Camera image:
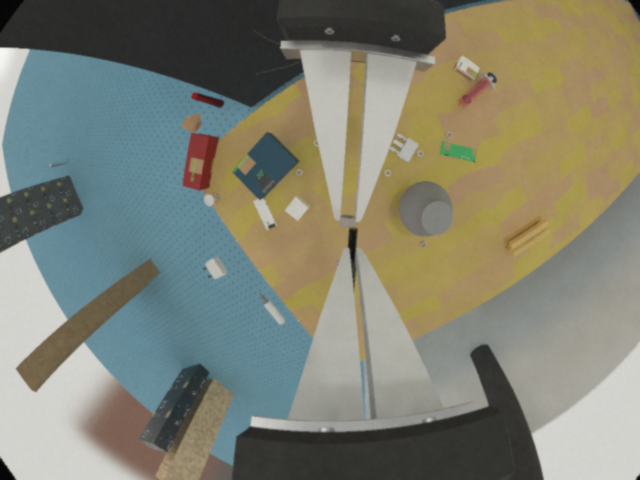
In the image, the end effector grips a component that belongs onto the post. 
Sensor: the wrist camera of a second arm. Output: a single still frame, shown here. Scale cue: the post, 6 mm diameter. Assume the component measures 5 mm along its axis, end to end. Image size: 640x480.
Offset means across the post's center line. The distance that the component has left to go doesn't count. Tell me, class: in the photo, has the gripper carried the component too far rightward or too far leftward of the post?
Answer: It has carried it too far leftward.
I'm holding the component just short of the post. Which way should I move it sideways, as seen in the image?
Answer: Right.
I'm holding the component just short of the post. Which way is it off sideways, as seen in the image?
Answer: Left.
